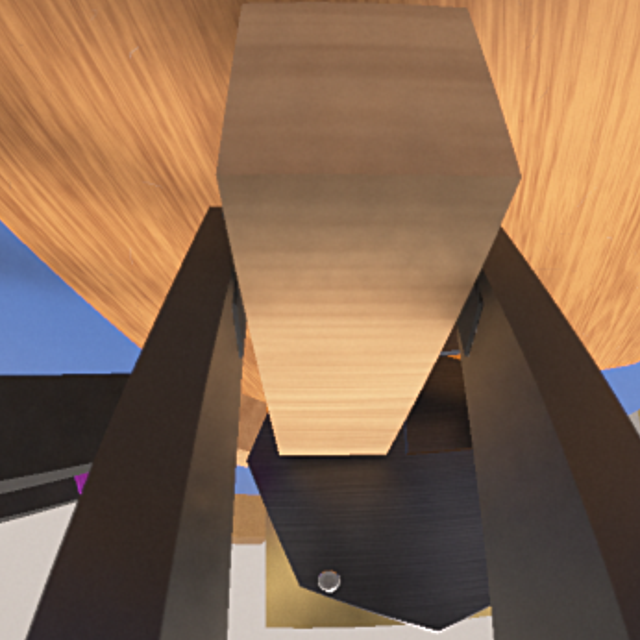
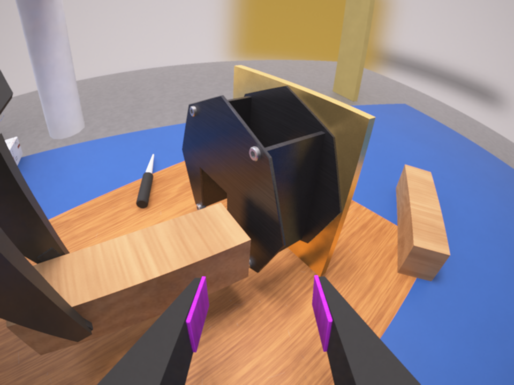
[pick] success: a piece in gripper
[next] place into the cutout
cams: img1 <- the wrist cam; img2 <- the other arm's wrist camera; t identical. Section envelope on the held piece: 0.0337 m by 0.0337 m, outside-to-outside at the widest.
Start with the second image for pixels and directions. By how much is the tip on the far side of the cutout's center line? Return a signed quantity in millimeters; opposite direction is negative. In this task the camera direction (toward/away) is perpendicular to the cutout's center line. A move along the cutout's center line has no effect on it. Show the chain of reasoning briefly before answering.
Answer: The second image: tip at (234, 240), cutout at (213, 200)
The first image: tip at (332, 404), cutout at (454, 399)
Let g be the gap along the axis, d the offset away from the second image's camera, and s the offset downward in the second image
s ≈ 29.1 mm
In the second image it looks -3.1 mm out along the axis: 0.93 g + 0.37 d - 0.03 s = -3.1
In the first image it looks -19.0 mm out along the axis: 0.33 g + 0.92 d + 0.19 s = -19.0
Solving: g = 9.6 mm, d = -30.1 mm
Final answer: -30.1

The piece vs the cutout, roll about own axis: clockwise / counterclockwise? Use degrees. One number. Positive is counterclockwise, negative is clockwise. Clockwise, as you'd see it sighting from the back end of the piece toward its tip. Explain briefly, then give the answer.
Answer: Across its tip, its midline runs from (221, 222) to (249, 259)
Matched to the cutout, that would run from (221, 223) to (249, 259)
So it's rolled about 1° clockwise
Final answer: -1

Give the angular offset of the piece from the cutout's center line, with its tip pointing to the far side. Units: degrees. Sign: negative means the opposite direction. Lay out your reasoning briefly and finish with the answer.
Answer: If it were straight, the piece would be seen about 67° from end-on
It's seen about 70° from end-on
Its back end leans 70 - 67 = 3° to the far side, so its tip points to the near side
Final answer: -3

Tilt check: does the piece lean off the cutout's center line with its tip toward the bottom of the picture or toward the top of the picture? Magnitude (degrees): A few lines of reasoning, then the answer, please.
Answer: Tip at (234, 240)
50 mm back along its center line: (155, 271)
If it were straight, that would be at (157, 275)
The difference has a component of 4.7 px toward the top of the picture
At about 1.85 px/mm, that's 4.7 / 1.85 = 2.5 mm
Its back end leans asin(2.5 / 50) = 3° that way, so its tip points toward the bottom of the picture
Final answer: 3° down
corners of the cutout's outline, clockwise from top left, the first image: (400, 357), (495, 350), (509, 443), (408, 452)
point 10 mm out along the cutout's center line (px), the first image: (458, 390)
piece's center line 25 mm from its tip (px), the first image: (335, 378)
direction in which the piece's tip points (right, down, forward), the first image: [0.00, 0.55, 0.83]
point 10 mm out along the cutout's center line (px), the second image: (200, 205)
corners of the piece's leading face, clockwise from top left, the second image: (220, 202), (250, 239), (248, 276), (221, 240)
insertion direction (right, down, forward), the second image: [0.79, -0.31, 0.53]
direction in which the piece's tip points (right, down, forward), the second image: [0.84, -0.28, 0.47]
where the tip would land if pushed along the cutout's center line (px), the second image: (247, 233)
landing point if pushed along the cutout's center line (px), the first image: (333, 412)
